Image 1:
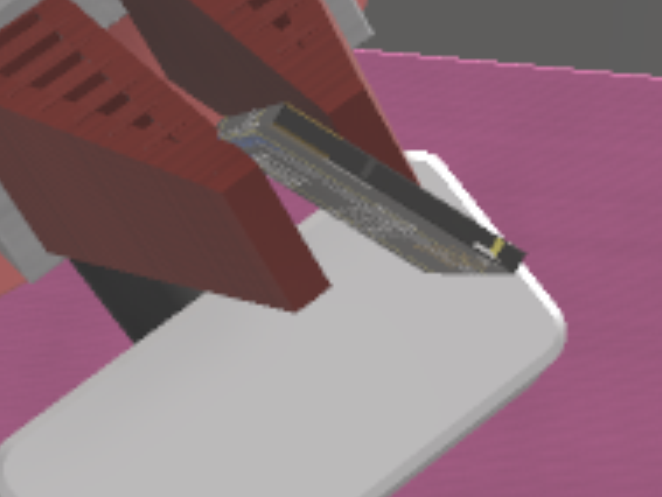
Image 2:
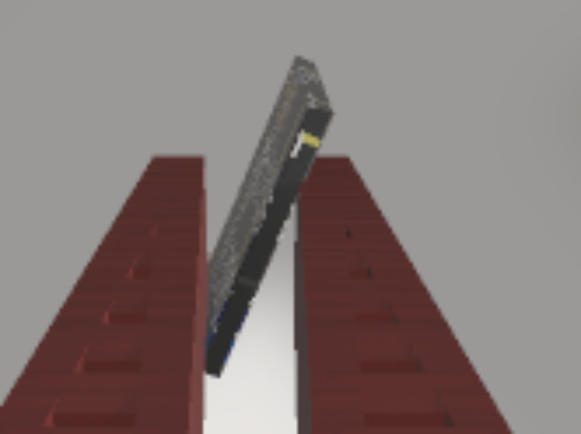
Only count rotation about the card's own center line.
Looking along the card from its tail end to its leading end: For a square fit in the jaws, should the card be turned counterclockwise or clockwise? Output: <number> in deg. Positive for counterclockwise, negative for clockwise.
22

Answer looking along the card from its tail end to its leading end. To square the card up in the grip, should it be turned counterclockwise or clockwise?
counterclockwise

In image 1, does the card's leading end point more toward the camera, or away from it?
toward

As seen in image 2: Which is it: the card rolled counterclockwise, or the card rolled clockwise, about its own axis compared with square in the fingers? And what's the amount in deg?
clockwise, 22 degrees
